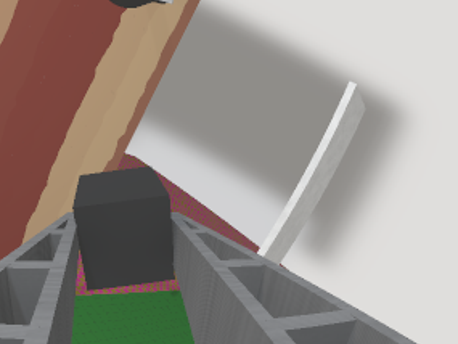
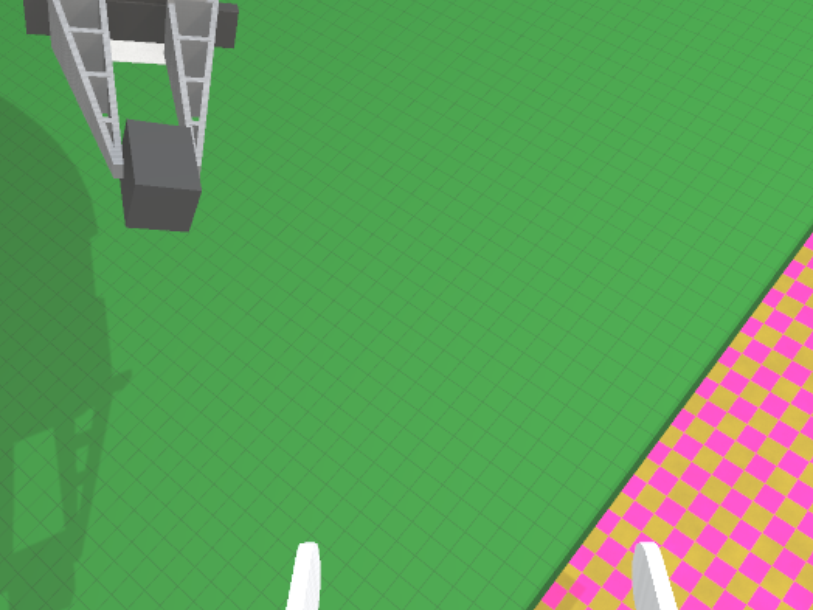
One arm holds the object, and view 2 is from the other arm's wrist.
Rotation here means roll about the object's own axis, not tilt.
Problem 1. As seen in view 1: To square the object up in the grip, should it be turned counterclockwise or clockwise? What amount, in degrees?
Clockwise, 8°

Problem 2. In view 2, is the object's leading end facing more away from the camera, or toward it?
Toward
